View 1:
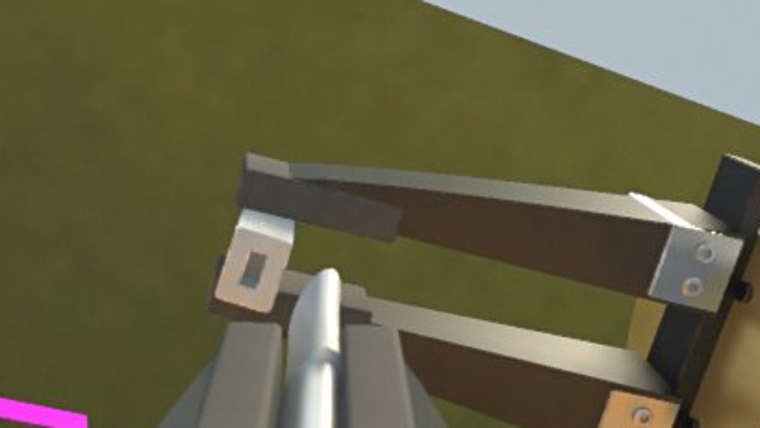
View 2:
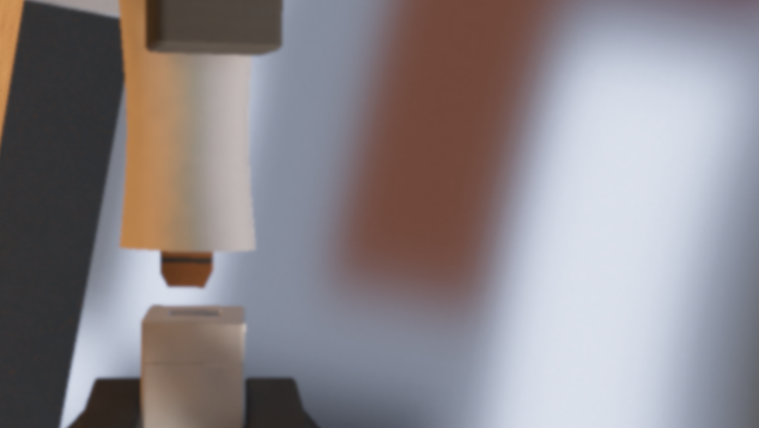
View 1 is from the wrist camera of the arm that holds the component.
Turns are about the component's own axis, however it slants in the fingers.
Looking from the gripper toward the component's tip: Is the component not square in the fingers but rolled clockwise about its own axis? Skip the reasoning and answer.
yes

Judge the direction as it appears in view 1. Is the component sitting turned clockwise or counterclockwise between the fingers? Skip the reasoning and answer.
clockwise

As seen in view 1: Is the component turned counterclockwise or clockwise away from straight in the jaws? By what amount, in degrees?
clockwise, 19°

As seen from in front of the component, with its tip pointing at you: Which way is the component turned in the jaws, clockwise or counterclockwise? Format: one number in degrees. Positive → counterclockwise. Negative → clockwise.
19
